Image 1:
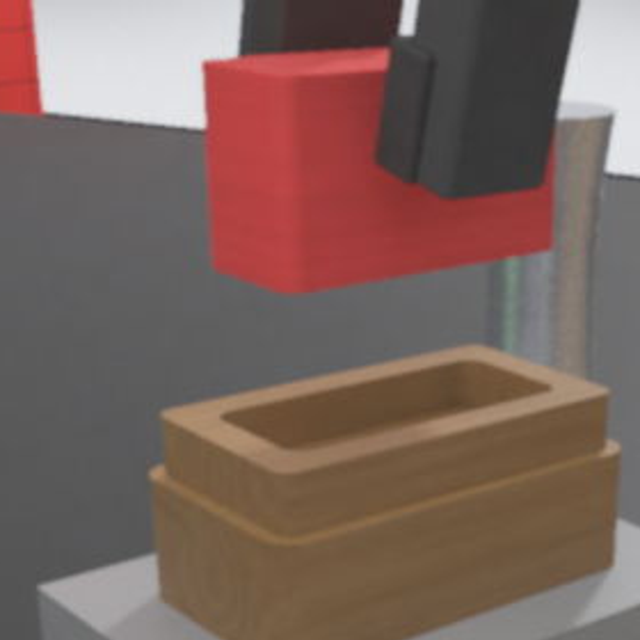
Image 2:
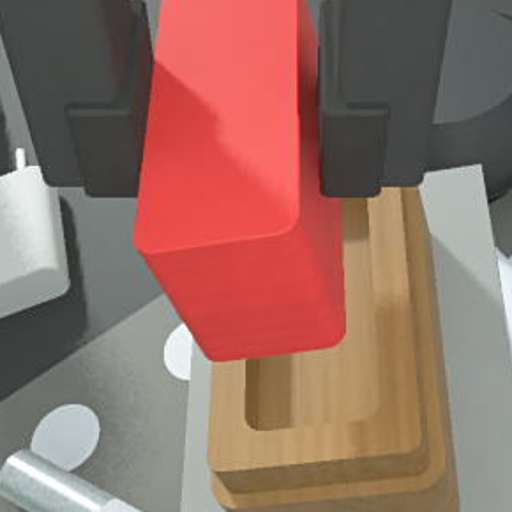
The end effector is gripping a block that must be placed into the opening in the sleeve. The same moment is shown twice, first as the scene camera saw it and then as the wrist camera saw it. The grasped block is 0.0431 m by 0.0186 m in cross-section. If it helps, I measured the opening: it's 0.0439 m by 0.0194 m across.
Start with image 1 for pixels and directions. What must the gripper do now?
It's lined up and straight, so guide it straight in.
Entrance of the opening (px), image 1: (392, 401)
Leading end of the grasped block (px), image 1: (388, 257)
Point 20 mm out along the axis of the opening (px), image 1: (390, 252)
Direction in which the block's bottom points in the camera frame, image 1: [-0.02, 0.92, 0.40]
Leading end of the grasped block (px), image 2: (274, 216)
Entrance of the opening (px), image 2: (309, 290)
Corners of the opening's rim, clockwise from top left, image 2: (250, 187), (365, 168), (381, 417), (243, 433)
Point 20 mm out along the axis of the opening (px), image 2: (275, 213)
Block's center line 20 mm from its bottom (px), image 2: (233, 121)
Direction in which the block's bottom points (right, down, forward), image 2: [0.24, 0.61, 0.75]
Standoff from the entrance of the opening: 19.3 mm
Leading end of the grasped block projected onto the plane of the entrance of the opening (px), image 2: (307, 291)
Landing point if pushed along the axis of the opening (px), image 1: (390, 401)
